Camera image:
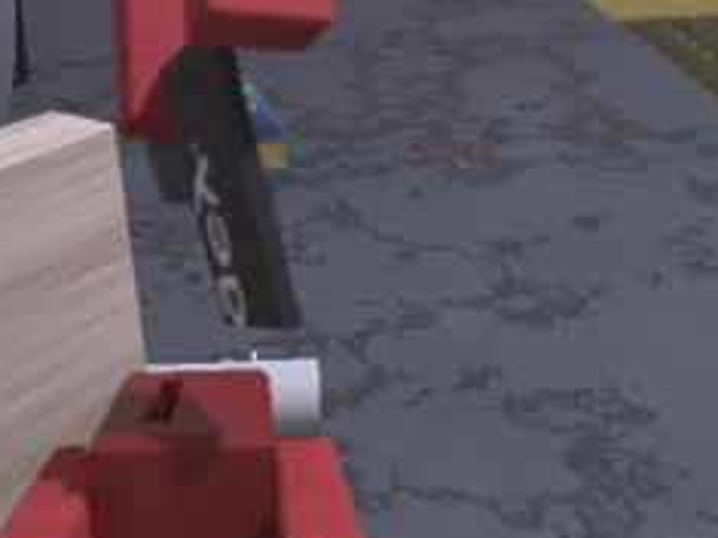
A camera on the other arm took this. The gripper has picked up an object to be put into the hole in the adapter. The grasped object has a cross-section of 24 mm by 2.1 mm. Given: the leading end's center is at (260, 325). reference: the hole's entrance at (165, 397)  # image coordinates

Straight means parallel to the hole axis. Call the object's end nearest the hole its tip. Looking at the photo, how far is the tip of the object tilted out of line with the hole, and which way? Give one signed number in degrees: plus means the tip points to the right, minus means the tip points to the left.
12°
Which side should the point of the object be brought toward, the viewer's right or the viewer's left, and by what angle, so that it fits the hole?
The viewer's left, 12°
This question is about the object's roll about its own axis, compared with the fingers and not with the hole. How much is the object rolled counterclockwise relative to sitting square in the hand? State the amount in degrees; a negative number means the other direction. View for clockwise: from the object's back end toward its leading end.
-5
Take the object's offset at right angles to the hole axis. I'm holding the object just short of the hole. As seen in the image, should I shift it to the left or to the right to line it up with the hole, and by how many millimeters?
To the left, 12.0 mm
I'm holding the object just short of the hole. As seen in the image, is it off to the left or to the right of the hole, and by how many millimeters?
To the right, 12.0 mm
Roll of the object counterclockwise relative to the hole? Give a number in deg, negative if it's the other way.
17
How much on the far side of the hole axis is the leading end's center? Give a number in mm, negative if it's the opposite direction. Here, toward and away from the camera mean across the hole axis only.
-15.5
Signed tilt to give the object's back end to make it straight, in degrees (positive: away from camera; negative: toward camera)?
-3°
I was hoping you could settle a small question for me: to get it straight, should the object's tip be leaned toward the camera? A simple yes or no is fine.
No
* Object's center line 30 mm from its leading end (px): (193, 63)
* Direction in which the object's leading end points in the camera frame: [0.25, 0.96, 0.17]
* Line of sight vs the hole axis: 77°
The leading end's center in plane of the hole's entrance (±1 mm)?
No
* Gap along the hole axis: 11.6 mm
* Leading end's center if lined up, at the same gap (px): (160, 310)
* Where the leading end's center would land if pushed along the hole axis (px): (263, 423)
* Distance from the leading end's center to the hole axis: 19.6 mm
